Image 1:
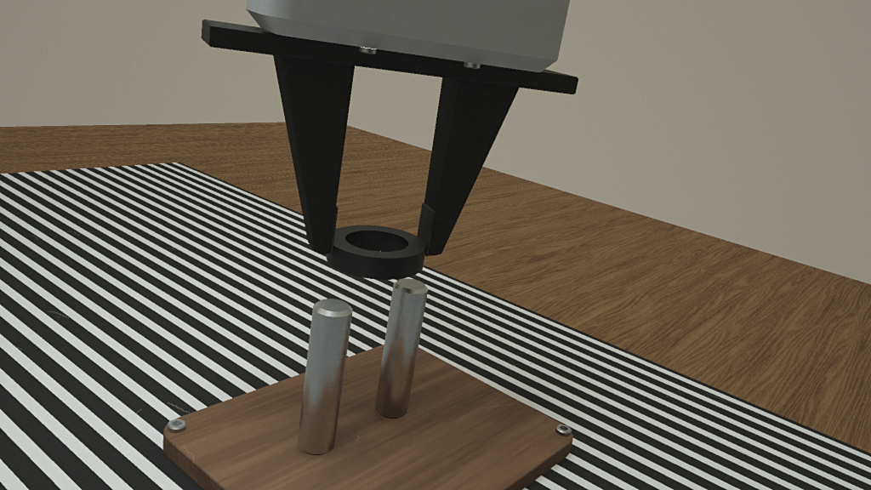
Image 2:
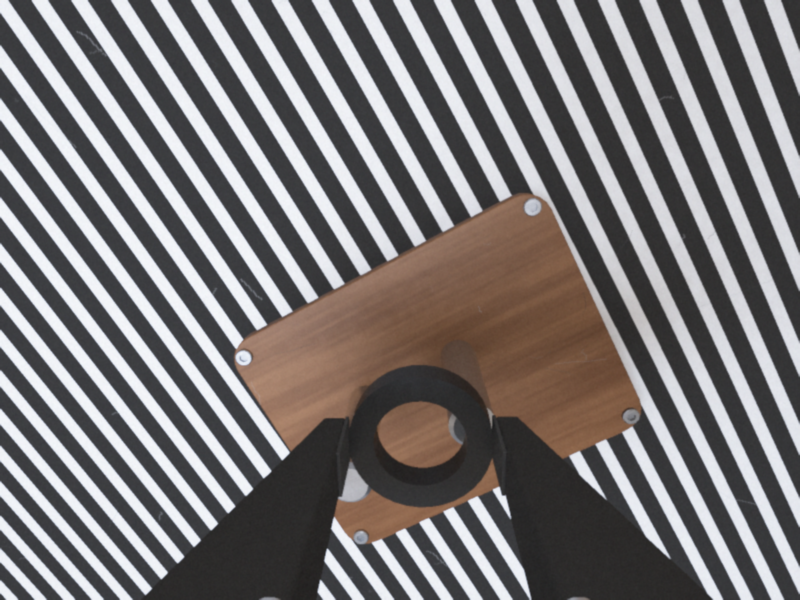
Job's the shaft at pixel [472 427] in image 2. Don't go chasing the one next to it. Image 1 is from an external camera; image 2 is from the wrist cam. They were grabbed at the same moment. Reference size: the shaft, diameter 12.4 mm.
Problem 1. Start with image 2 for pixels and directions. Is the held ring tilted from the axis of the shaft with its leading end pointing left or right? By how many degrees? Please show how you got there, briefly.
Leading end at (421, 428)
10 mm back along its center line: (420, 450)
If it were straight, that would be at (421, 450)
The difference has a component of 1.7 px left
At about 4.38 px/mm, that's 1.7 / 4.38 = 0.4 mm
Its back end leans asin(0.4 / 10) = 2° that way, so its leading end points right
Answer: right, 2°
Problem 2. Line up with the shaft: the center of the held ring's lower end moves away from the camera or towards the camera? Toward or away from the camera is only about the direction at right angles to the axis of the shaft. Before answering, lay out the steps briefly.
Image 2: leading end at (421, 428), shaft at (472, 427)
Image 1: leading end at (375, 261), shaft at (411, 283)
Let g be the gap along the axis, d the offset away from image 2's camera, and s the offset to the right in image 2
s ≈ -12.9 mm
In image 2 it looks -2.0 mm out along the axis: 0.49 g + 0.87 d + 0.08 s = -2.0
In image 1 it looks 5.7 mm out along the axis: 0.93 g - 0.31 d + 0.18 s = 5.7
Solving: g = 7.0 mm, d = -5.0 mm
Answer: away
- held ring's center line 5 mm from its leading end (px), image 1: (376, 247)
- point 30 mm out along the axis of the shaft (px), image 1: (424, 202)
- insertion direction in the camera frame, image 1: [-0.16, 0.94, 0.30]
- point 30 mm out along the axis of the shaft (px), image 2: (487, 499)
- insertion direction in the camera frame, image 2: [0.02, -0.26, 0.96]
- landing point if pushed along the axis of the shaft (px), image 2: (421, 415)
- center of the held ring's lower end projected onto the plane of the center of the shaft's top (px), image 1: (372, 279)
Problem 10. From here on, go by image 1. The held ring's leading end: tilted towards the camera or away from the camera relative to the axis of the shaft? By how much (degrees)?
away, 1°
